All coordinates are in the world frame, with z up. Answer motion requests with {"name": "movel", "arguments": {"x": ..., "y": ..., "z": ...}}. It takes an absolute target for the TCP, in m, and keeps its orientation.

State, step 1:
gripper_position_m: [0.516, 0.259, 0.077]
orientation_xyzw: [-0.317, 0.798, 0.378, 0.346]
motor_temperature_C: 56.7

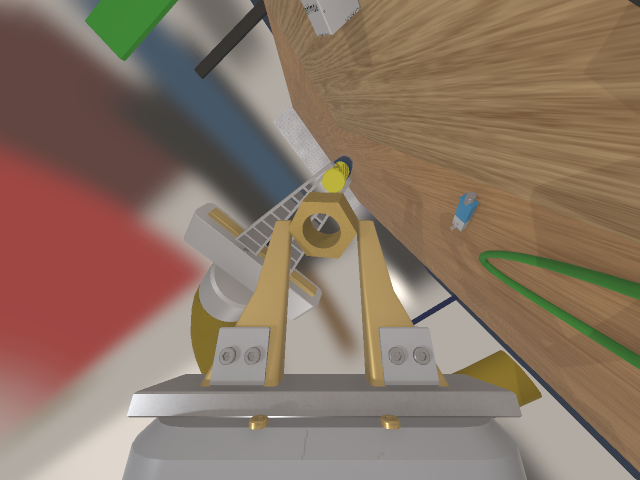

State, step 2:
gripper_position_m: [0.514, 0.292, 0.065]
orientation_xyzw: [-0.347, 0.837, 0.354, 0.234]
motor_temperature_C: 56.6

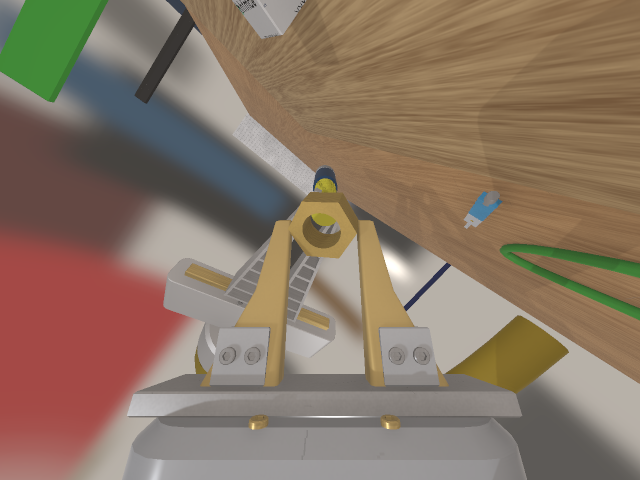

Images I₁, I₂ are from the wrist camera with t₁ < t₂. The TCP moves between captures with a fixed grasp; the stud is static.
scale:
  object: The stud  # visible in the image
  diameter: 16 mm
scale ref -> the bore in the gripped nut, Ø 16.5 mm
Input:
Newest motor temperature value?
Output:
56.6 C
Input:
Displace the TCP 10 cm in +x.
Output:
{"name": "movel", "arguments": {"x": 0.614, "y": 0.292, "z": 0.065}}
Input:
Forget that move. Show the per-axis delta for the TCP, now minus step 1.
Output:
[-0.002, 0.033, -0.012]
